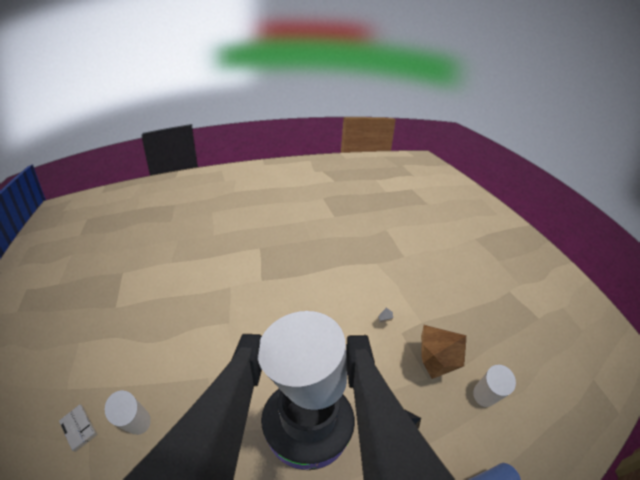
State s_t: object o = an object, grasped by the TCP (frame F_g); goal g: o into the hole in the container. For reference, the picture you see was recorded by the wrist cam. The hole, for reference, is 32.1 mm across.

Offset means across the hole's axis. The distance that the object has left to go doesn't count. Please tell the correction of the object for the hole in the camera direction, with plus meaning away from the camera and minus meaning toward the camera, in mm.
+5.9 mm

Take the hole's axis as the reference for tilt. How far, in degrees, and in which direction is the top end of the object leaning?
12.1° to the left

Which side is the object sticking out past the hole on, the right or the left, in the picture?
right
